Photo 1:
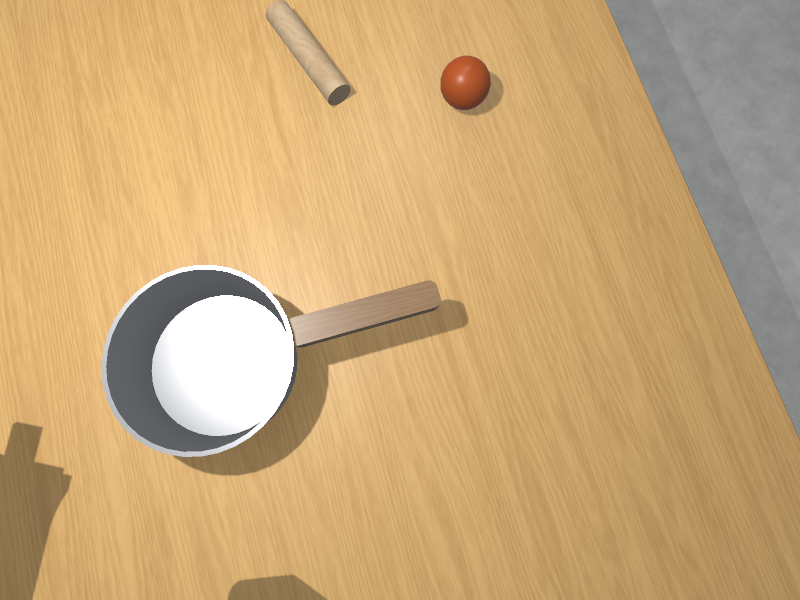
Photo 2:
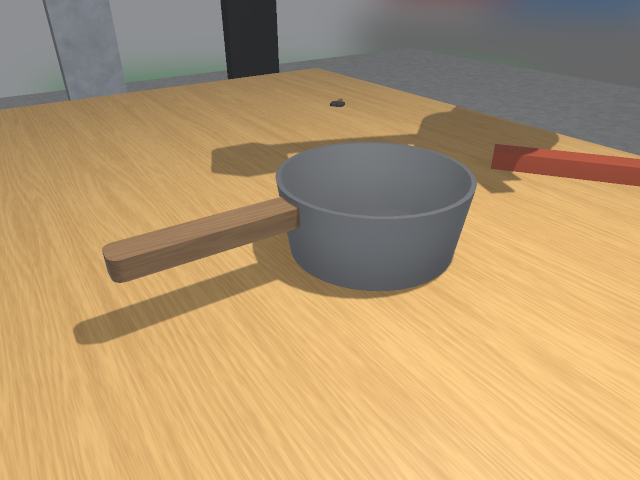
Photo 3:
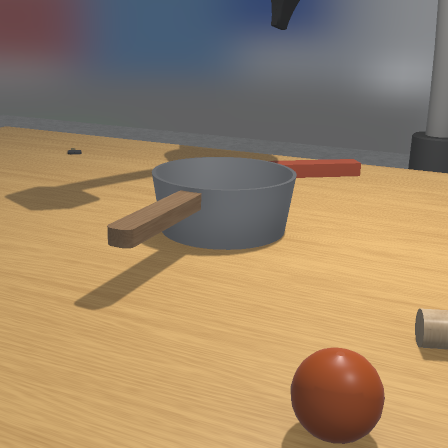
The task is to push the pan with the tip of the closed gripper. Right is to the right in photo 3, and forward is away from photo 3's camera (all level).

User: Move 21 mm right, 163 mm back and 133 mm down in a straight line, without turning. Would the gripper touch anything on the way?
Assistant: No.
